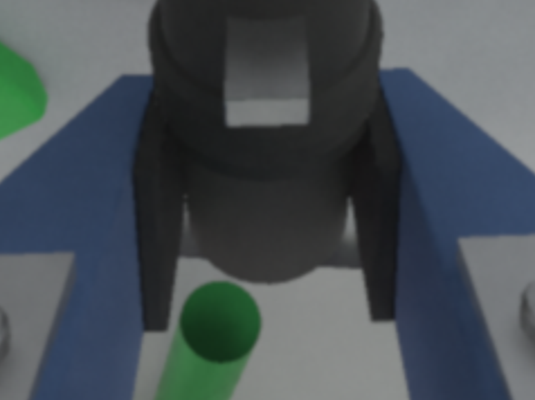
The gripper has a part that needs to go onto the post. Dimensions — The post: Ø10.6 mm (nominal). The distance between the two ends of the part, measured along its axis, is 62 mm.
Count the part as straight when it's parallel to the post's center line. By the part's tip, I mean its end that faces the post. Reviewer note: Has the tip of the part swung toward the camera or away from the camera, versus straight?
The tip has swung 5° away from the camera.
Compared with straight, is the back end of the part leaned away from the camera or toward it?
Toward the camera
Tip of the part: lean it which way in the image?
Left
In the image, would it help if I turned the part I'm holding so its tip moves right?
No
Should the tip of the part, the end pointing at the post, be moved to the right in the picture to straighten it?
No
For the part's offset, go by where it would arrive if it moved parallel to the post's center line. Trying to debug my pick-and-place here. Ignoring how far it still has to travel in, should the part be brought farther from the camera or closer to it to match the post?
Closer
